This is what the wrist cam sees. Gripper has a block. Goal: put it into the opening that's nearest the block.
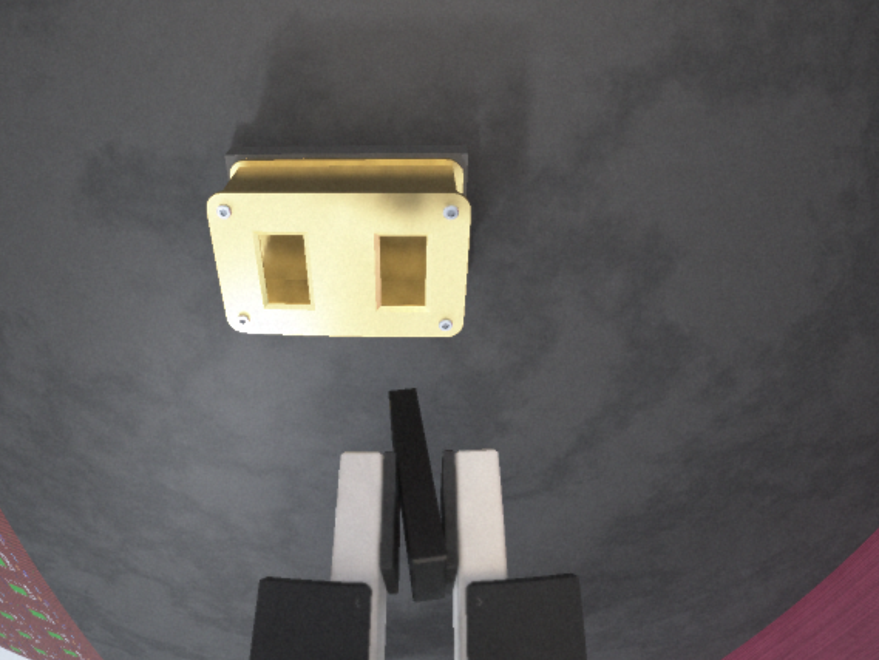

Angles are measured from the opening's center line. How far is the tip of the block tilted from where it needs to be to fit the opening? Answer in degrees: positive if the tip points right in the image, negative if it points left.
-7°
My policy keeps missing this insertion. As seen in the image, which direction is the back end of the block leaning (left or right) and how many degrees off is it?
Right, 7 degrees
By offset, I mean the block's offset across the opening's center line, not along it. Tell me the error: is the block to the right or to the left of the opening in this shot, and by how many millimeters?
To the right, 1 millimeter
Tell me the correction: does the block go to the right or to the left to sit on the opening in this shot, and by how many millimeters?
To the left, 1 millimeter
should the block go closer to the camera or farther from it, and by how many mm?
closer to the camera, 3 mm
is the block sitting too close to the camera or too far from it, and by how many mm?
too far from the camera, 3 mm
